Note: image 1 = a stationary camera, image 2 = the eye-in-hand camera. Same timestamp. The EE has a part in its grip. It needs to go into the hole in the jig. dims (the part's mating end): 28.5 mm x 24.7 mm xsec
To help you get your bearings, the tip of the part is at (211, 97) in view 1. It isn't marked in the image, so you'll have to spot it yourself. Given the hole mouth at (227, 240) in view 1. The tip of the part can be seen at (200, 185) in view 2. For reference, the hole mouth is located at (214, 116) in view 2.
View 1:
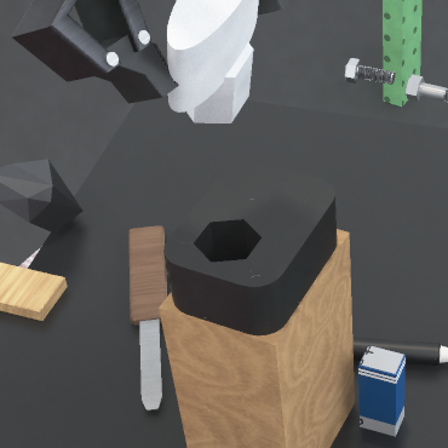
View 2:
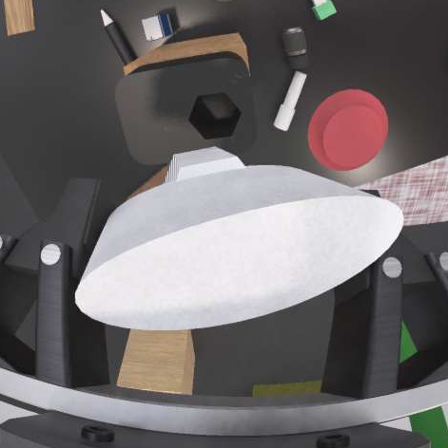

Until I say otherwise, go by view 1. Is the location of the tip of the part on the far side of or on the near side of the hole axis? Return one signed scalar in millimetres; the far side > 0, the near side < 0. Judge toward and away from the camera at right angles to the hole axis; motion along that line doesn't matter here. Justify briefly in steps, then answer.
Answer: View 1: tip at (211, 97), hole at (227, 240)
View 2: tip at (200, 185), hole at (214, 116)
Let g be the gap along the axis, d the offset away from view 1's camera, and s the offset to the right in view 1
s ≈ 1.3 mm
In view 1 it looks 55.6 mm out along the axis: 0.74 g + 0.67 d = 55.6
In view 2 it looks -2.4 mm across the axis (right is positive): -0.67 d - 0.74 s = -2.4
Solving: g = 73.2 mm, d = 2.1 mm
Answer: +2.1
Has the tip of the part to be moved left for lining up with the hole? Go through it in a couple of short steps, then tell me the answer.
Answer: Tip at (211, 97), hole at (227, 240)
Gap along the axis ≈ 73.2 mm
Pushed straight in, it lands at (230, 236)
Its miss has a component of 3.0 px right
Scale that way ≈ 2.33 px/mm
Offset = 3.0 / 2.33 = 1.3 mm
Answer: yes
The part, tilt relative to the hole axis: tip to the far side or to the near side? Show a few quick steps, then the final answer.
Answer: If it were straight, the part would be seen about 55° from end-on
It's seen about 34° from end-on
Its tail end leans 55 - 34 = 21° to the near side, so its tip points to the far side
Answer: far side
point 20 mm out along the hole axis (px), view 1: (223, 205)
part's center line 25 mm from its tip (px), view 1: (213, 59)
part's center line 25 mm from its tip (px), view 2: (212, 203)
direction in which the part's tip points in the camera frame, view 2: [-0.17, -0.10, 0.98]
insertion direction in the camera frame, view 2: [0.04, -0.42, 0.91]
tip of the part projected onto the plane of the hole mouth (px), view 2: (210, 117)
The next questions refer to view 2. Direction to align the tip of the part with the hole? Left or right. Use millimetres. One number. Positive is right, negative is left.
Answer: +2.4
